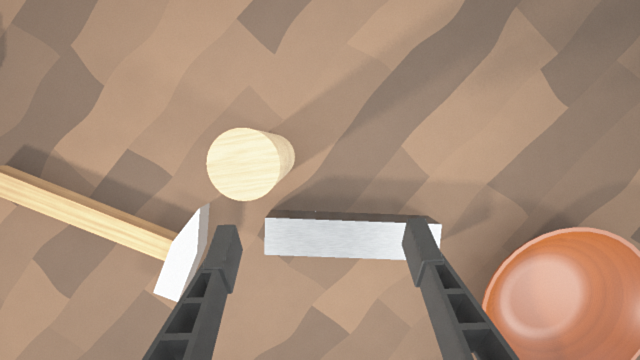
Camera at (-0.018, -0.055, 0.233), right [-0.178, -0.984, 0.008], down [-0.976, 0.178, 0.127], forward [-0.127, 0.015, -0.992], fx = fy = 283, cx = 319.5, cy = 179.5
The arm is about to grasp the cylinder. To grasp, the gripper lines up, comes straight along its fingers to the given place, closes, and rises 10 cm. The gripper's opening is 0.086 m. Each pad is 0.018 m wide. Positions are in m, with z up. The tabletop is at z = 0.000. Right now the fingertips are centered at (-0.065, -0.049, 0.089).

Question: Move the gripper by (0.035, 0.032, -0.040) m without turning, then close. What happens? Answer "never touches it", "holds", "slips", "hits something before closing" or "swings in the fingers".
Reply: holds
